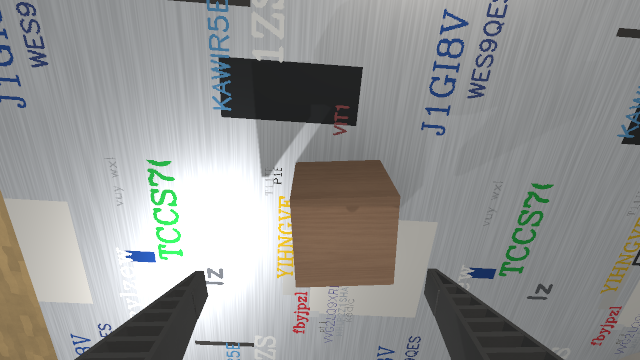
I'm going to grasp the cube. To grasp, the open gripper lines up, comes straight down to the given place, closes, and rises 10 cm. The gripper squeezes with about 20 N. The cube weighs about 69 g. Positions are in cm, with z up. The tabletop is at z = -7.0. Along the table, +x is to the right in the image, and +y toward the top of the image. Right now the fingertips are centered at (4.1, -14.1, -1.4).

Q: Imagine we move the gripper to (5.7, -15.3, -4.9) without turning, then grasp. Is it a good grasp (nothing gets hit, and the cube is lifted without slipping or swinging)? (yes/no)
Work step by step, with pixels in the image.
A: Open fingertips: (254, 257) and (431, 256)
Their height above the table: 2.1 cm
Way in: clear.
The fingers overlap it by 2.7 cm from their tips.
Width at the pads: 4.8 cm
Once gripped, the pads press on it head-on.
Weight: about 69 g
Center of mass: (341, 218), 2.4 cm horizontally from the middle of where it's gripped
The pads can hold that.
Answer: yes

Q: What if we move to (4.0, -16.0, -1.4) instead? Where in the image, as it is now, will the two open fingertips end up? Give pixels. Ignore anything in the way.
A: (208, 314) and (417, 312)

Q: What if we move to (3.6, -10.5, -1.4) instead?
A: (181, 214) and (423, 212)

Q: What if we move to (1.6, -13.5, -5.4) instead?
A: (181, 226) and (359, 225)
